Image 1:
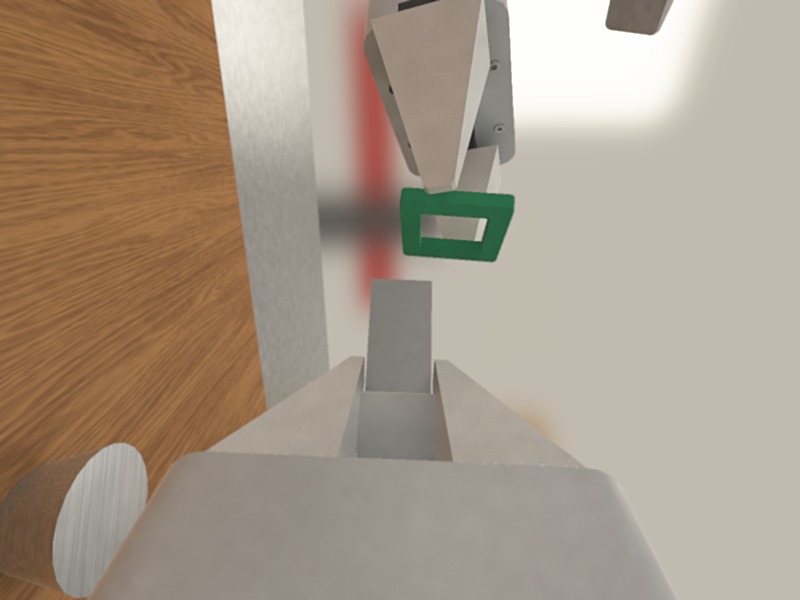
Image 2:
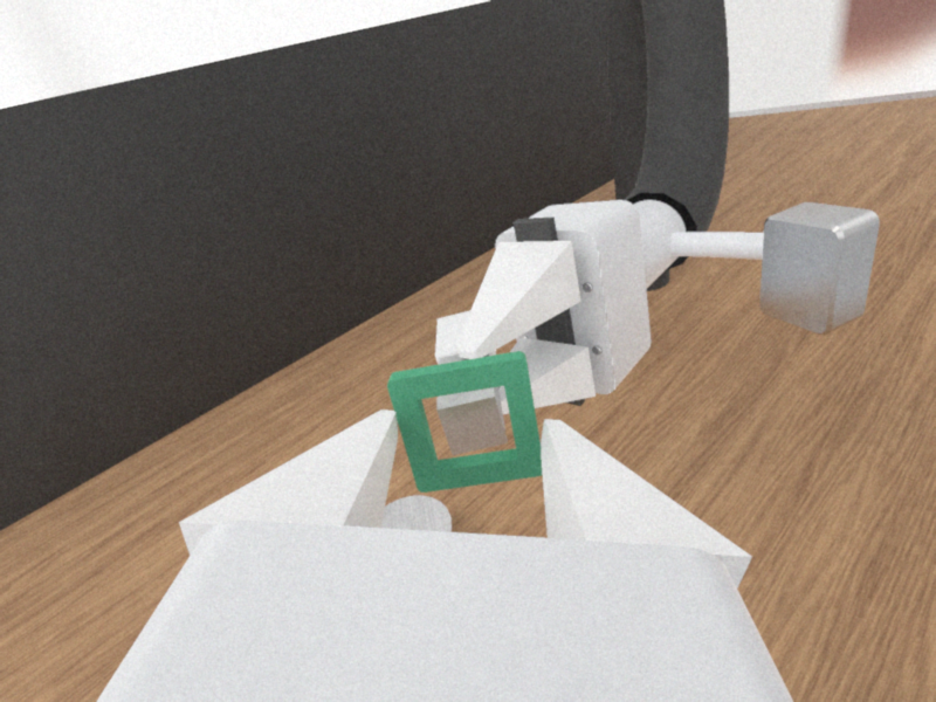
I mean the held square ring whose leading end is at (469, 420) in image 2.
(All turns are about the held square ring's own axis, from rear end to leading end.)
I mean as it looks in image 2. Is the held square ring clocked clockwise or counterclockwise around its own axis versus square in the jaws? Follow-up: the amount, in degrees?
counterclockwise, 14°
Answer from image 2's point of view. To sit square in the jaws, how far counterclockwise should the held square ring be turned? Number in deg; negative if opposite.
-14
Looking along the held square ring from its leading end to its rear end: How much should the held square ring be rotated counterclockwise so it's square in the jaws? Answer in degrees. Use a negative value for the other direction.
14
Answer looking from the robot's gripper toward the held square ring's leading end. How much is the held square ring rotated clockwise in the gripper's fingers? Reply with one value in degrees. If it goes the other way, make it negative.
-14
